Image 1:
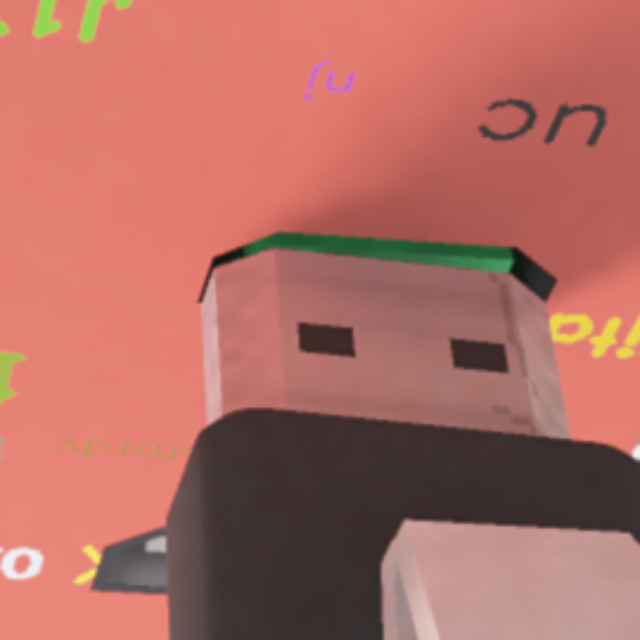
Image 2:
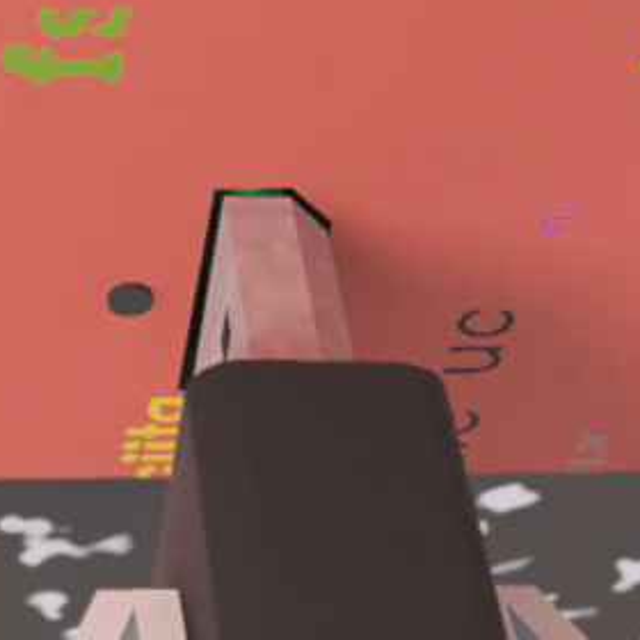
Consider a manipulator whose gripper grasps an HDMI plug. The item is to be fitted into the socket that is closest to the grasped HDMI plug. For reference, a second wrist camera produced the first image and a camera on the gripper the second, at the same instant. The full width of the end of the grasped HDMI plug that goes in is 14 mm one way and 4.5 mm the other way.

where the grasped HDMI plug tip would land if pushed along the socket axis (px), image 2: (255,290)
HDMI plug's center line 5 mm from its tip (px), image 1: (390,394)
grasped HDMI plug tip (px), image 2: (257,300)
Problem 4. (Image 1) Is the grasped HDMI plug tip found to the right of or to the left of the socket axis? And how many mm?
left, 0.3 mm
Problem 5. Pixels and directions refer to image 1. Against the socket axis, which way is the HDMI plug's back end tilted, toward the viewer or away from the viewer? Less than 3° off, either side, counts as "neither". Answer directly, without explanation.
neither
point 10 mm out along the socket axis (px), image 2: (295,505)
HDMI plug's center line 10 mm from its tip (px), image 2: (292,506)
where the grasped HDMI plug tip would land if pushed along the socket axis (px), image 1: (375,276)
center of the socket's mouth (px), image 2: (254,294)
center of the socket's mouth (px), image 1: (382,277)
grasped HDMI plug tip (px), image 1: (377,287)
